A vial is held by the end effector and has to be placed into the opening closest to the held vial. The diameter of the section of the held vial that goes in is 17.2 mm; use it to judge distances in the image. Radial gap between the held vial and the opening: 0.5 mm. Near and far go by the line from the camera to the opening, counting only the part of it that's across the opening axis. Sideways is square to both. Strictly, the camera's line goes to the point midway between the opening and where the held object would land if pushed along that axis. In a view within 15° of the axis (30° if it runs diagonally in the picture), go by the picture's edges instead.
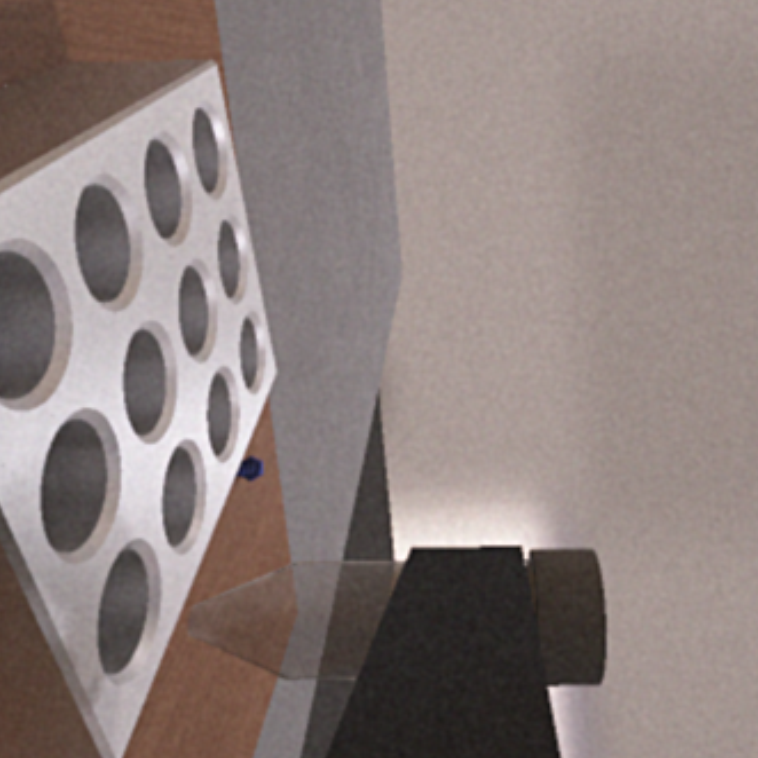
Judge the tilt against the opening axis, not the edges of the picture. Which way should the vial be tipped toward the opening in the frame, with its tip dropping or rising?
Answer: dropping

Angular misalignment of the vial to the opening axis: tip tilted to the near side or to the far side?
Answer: Near side

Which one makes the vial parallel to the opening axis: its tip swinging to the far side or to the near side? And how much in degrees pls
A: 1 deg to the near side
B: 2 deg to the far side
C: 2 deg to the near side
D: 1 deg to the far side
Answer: B

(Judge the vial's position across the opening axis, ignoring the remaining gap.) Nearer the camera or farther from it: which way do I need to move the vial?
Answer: Nearer the camera.
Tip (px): (192, 620)
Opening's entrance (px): (132, 609)
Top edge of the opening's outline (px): (139, 548)
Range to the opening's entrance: 13.5 cm
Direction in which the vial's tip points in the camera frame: [-1.00, -0.01, -0.07]
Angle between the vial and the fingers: 93 deg
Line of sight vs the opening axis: 66 deg
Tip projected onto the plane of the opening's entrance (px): (134, 623)
